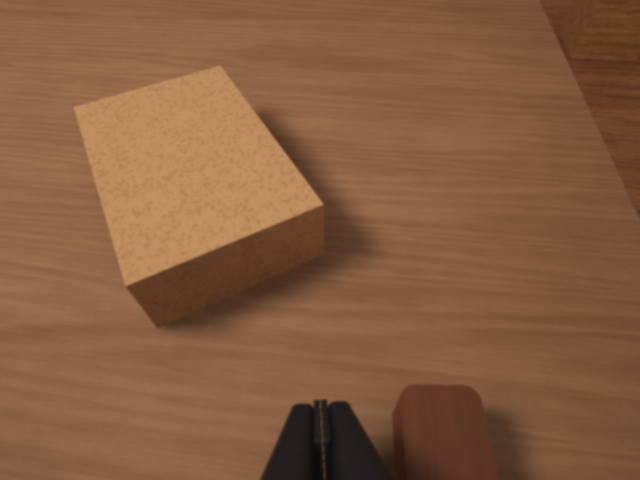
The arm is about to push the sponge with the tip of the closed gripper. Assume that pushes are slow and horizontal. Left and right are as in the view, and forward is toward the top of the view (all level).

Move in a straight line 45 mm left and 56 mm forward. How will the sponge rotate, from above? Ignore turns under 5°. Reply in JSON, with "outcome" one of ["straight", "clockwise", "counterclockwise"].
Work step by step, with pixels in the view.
The push goes from (321, 428) to (180, 244).
In the view, it goes mostly up.
The center of mass is at (193, 177). Projected to the push's height, it's at (189, 166).
The push's line passes left of the center of mass.
Pushing up, left of the center of mass, turns it clockwise.
Answer: {"outcome": "clockwise"}

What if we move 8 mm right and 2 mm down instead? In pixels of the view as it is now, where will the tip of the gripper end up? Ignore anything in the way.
(356, 430)

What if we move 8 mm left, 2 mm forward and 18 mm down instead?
(294, 439)

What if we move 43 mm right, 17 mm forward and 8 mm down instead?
(477, 368)

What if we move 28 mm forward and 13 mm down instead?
(322, 341)
